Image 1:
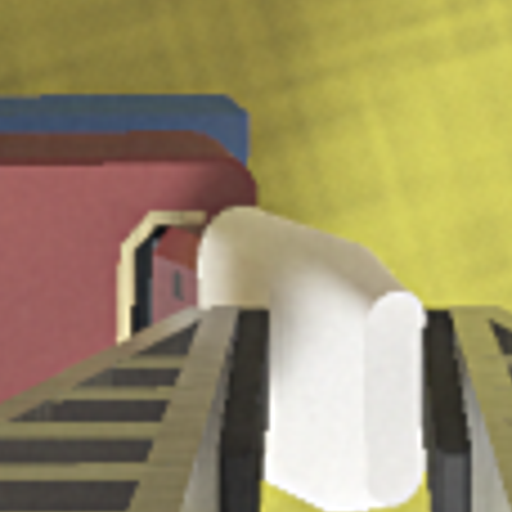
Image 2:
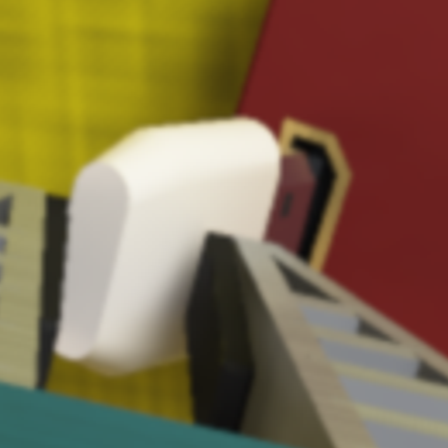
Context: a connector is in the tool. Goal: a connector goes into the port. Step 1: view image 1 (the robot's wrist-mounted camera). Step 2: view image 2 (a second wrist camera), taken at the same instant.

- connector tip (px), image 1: (174, 306)
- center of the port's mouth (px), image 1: (160, 308)
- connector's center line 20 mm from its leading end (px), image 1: (314, 365)
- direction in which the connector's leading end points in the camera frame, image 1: [-0.58, -0.12, 0.81]
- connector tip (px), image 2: (282, 224)
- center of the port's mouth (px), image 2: (296, 216)
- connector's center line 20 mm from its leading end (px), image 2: (158, 247)
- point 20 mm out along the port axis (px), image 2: (251, 267)
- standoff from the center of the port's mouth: 1.9 mm
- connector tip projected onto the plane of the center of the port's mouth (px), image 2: (286, 220)
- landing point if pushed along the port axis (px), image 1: (169, 300)

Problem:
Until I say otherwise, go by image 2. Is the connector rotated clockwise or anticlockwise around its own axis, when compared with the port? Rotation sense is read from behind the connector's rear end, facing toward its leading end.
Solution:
anticlockwise

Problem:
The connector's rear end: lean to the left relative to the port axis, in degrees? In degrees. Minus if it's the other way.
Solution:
20

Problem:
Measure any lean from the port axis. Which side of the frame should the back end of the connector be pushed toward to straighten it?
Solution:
Right

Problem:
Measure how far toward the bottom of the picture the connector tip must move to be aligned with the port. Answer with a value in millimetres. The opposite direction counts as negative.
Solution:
-0.4

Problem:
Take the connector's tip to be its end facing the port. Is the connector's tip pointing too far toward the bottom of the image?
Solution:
Yes

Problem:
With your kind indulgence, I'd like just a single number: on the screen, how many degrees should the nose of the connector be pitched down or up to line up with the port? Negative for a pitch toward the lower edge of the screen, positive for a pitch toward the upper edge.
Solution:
+5°

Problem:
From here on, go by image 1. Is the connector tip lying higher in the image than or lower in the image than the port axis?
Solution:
higher
